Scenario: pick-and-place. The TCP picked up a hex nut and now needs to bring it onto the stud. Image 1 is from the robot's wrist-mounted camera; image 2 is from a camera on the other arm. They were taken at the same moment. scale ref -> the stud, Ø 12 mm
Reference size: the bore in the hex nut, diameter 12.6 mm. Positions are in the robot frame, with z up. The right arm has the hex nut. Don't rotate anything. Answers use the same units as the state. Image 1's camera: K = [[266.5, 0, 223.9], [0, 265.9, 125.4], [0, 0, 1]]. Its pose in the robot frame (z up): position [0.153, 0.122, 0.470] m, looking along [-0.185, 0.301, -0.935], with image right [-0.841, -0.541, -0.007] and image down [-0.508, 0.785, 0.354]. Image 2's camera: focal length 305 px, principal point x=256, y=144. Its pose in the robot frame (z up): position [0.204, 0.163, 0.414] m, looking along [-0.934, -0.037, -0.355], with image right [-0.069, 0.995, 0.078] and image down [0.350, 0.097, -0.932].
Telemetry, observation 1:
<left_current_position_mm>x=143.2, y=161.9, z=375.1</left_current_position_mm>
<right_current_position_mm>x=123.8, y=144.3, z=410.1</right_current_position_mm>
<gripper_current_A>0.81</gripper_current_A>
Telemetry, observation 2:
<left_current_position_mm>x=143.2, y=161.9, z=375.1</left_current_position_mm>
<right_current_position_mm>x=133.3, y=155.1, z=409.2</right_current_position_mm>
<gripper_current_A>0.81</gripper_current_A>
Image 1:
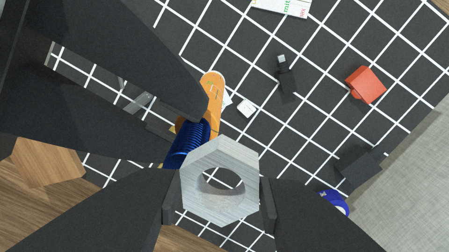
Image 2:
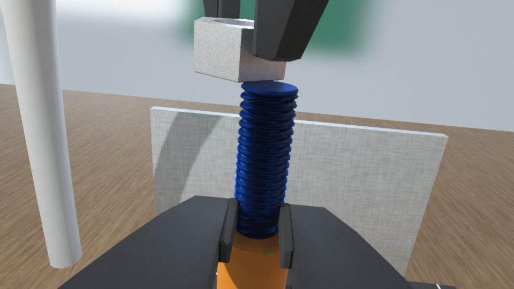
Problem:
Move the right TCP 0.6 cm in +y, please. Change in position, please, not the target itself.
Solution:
x=0.0, y=6.0, z=0.0
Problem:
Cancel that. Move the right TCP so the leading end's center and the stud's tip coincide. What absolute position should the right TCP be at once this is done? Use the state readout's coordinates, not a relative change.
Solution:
x=142.9, y=162.3, z=408.1
